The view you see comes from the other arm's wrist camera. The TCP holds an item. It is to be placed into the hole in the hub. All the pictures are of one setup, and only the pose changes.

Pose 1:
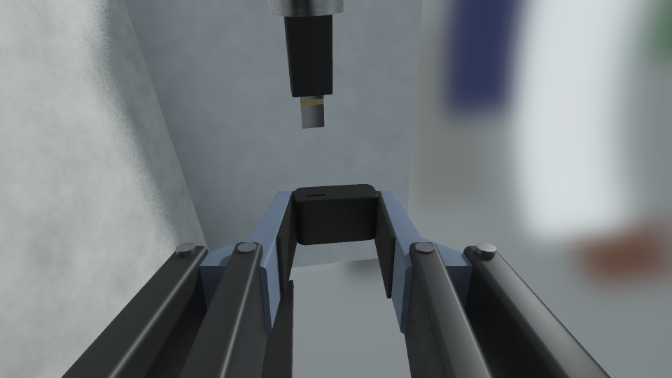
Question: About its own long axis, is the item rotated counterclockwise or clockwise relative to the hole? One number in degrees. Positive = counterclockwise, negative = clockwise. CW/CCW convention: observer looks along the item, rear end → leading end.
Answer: 2
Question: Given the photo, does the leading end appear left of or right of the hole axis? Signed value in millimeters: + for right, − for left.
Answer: -0.2
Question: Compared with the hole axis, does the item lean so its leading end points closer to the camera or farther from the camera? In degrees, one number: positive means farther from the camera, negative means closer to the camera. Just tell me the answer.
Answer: 17
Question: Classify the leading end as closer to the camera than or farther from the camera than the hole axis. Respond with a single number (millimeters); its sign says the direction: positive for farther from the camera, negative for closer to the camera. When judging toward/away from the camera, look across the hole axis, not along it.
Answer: -4.4

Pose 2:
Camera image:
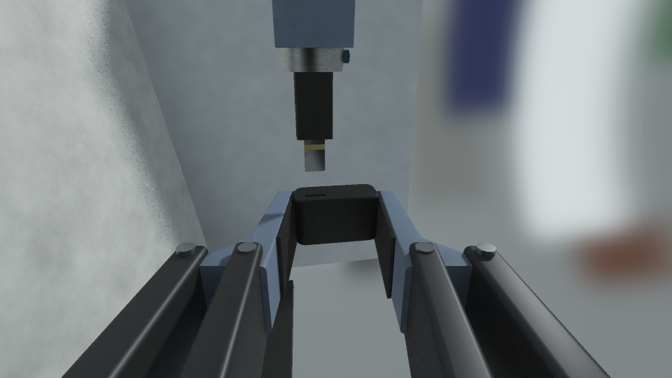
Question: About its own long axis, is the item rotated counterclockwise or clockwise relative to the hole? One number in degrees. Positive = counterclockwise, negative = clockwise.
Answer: 0
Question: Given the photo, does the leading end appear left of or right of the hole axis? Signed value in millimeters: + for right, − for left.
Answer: 0.0
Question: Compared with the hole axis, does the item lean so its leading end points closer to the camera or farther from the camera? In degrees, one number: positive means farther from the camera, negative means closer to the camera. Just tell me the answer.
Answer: 0
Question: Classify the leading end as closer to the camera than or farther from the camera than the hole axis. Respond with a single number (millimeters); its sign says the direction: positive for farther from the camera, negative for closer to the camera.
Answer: 0.0

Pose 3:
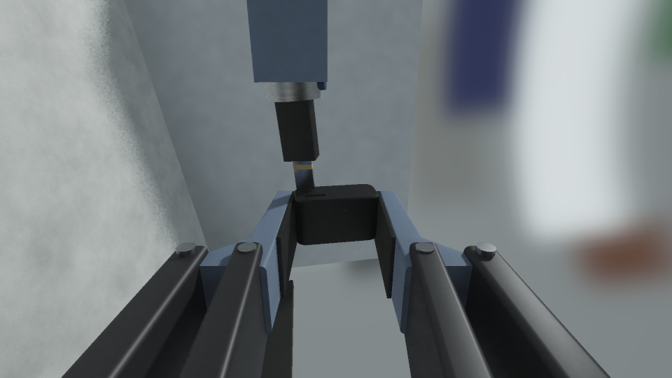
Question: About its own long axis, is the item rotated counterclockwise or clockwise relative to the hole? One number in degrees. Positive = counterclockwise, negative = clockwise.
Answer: -19
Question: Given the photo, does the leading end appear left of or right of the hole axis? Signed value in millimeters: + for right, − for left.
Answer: -3.4
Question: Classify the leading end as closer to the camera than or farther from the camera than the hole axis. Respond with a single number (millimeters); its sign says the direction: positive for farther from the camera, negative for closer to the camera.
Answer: 5.9

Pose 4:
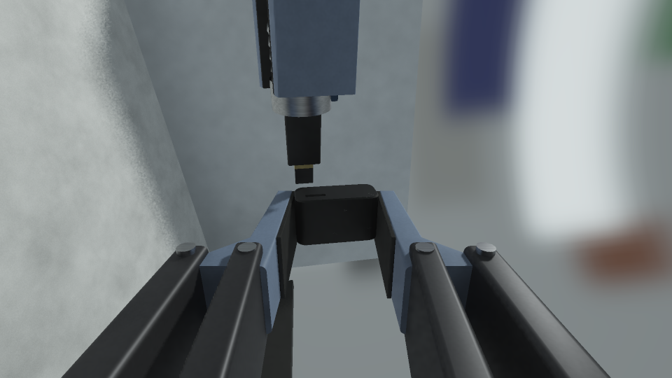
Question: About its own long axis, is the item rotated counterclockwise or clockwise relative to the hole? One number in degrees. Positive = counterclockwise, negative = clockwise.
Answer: 0
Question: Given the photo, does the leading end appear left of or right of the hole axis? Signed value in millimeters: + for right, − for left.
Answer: -4.0
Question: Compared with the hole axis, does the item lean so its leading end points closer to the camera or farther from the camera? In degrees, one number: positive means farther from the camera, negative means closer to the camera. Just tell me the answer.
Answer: 21
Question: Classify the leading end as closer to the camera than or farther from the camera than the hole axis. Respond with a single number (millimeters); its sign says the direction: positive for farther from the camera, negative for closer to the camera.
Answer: 11.8

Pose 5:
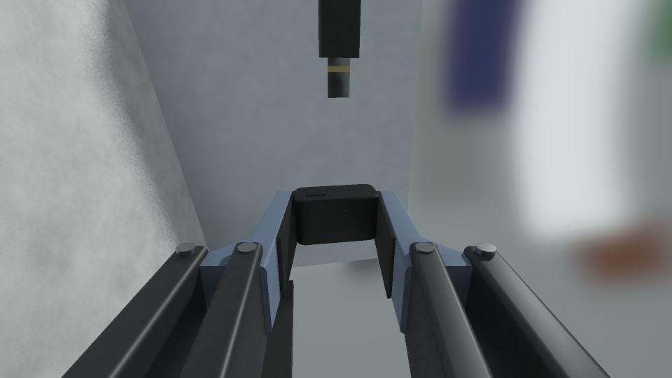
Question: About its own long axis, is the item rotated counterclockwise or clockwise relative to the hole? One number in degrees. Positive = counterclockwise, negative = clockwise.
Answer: -1
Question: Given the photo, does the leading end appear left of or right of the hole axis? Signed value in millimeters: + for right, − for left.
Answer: 7.9
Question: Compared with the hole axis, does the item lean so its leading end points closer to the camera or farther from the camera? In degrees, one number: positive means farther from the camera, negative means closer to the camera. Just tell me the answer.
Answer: 0
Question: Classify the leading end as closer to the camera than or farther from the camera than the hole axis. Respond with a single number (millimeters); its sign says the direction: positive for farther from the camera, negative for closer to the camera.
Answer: 1.1

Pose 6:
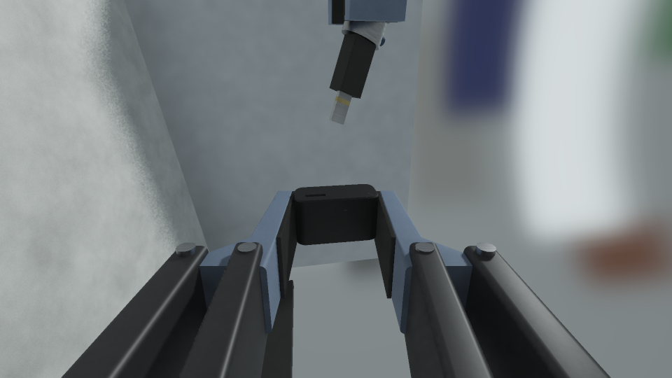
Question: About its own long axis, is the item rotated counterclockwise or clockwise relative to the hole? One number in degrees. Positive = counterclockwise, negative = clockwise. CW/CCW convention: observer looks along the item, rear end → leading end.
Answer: 31
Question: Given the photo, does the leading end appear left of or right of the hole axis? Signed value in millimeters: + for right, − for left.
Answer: 8.1
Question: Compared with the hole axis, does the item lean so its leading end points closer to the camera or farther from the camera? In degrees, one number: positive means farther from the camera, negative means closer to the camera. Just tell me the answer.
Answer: -13
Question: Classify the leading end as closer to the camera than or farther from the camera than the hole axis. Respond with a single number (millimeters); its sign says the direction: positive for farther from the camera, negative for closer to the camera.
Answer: 24.6

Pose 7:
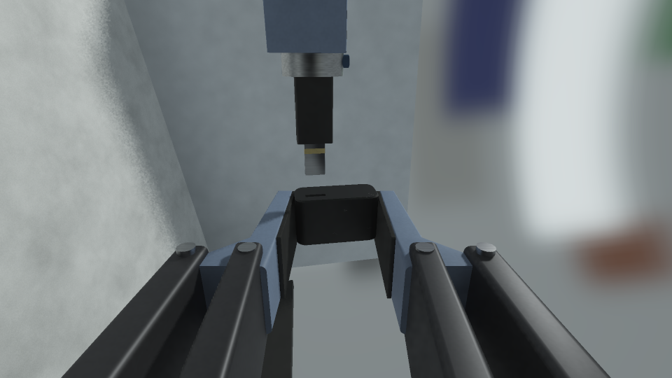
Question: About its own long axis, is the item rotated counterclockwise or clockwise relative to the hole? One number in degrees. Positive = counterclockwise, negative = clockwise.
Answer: 0
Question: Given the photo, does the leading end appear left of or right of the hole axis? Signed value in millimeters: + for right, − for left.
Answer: 0.0
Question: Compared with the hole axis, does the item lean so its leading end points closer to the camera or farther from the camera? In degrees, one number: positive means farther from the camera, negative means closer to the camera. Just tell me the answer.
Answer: 0
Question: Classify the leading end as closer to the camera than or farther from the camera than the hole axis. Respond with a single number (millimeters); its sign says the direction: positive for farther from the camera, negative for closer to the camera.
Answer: 0.0

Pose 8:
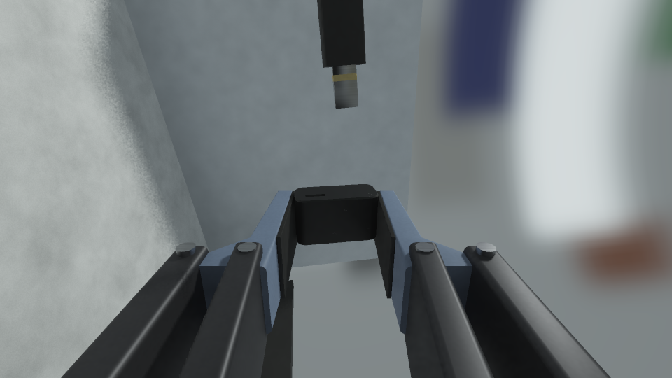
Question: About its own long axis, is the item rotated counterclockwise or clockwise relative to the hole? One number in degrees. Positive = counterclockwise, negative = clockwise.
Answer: 0
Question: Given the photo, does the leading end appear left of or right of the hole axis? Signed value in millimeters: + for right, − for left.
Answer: 10.3
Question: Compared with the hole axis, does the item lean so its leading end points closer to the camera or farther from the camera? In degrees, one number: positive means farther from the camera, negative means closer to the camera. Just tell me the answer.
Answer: -5
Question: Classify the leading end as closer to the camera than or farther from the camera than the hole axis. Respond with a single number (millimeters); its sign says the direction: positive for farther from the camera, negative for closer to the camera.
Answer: -6.8
